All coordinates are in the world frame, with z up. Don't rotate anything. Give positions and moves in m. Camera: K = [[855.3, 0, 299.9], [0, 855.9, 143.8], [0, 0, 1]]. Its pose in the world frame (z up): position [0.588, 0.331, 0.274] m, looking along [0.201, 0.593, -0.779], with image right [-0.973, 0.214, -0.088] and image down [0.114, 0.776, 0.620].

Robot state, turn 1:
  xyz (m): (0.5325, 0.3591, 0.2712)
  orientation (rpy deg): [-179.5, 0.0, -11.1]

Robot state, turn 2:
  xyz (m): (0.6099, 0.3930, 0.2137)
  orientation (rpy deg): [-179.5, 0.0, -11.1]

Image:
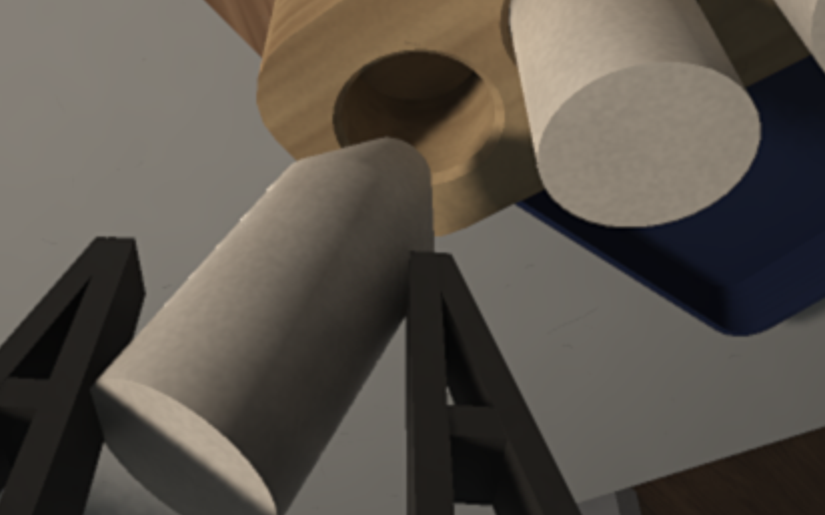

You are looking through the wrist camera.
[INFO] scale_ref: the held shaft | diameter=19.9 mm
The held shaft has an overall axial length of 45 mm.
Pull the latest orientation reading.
[-179.5, 0.0, -11.1]
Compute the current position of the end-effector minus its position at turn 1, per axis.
(0.0774, 0.0339, -0.0575)
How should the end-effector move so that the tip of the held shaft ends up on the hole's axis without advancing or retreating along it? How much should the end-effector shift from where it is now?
(-0.0024, 0.0016, 0.0000)
